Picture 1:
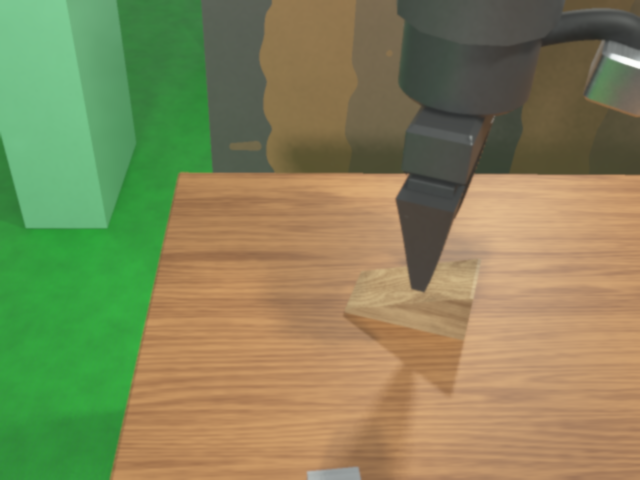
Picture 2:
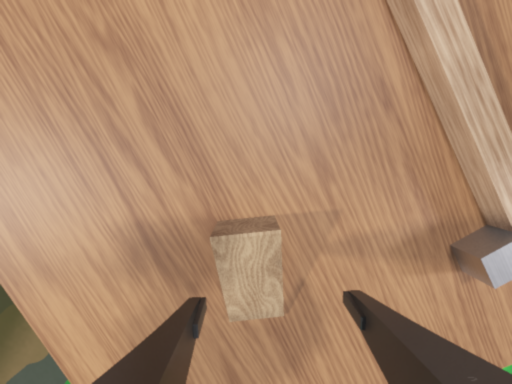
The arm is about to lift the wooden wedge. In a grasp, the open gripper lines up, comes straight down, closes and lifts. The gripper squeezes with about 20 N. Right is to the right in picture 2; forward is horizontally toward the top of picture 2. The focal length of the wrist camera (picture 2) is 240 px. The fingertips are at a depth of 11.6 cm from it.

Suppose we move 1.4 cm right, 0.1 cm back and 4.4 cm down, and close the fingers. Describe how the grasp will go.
A finger hits the wooden wedge on the way in.

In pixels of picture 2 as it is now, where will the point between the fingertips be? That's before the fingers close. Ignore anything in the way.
(288, 260)

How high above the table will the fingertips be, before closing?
1.3 cm

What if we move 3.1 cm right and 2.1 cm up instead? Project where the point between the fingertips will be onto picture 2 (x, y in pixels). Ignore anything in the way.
(355, 328)

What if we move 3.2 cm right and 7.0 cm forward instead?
(348, 154)

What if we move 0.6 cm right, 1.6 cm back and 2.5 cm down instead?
(280, 298)

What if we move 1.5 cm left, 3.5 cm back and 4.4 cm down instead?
(246, 309)

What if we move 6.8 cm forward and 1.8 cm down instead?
(272, 157)

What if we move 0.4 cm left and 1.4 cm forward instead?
(267, 273)
